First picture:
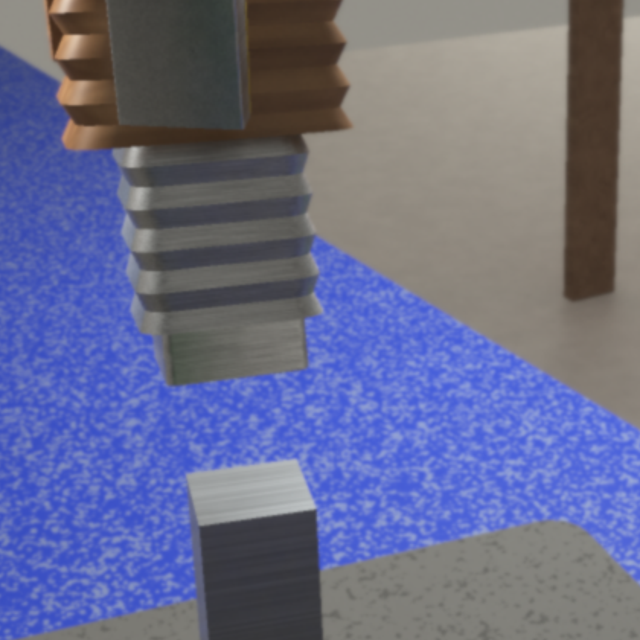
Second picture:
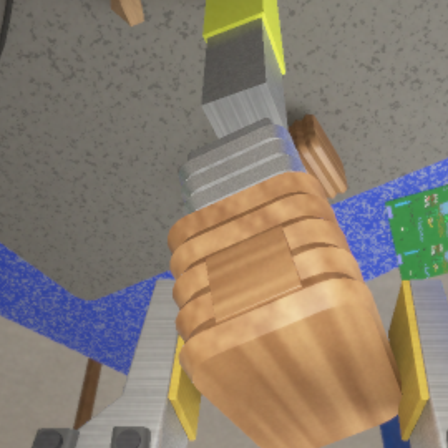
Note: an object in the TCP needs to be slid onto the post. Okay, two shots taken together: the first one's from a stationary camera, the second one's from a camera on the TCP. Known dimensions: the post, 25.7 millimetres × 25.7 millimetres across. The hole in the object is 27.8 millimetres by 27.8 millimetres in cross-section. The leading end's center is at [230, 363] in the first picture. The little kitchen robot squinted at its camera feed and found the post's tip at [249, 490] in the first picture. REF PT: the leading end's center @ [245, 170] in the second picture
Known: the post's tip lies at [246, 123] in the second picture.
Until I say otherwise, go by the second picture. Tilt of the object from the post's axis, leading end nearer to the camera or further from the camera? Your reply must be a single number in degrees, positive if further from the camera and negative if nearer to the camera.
4

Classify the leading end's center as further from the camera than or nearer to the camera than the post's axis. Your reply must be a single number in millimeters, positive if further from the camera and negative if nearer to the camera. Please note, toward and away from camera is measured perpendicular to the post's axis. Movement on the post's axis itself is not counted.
-2.1

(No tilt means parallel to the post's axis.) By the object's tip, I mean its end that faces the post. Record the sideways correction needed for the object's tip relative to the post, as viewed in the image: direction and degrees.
Right, 9°

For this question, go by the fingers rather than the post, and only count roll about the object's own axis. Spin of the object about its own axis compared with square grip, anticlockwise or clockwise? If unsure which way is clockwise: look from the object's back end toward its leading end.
anticlockwise

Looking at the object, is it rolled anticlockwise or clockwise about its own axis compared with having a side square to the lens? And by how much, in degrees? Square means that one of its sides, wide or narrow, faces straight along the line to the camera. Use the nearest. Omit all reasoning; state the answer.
9 degrees anticlockwise

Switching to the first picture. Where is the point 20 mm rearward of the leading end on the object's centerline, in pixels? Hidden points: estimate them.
[221, 273]

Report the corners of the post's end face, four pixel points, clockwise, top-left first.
[185, 473], [296, 458], [316, 508], [198, 526]

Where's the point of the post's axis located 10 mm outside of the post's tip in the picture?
[247, 451]

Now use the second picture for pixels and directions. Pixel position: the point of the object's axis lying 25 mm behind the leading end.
[258, 215]

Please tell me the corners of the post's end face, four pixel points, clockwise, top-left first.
[201, 105], [266, 82], [289, 140], [229, 160]

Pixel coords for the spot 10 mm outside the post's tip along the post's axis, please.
[247, 138]

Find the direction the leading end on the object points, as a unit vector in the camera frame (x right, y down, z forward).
[-0.23, -0.72, 0.65]

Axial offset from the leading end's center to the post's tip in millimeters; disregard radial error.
32.0 mm

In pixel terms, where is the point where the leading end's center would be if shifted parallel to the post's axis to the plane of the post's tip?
[244, 118]

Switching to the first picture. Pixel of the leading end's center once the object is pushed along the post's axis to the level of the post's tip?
[239, 492]
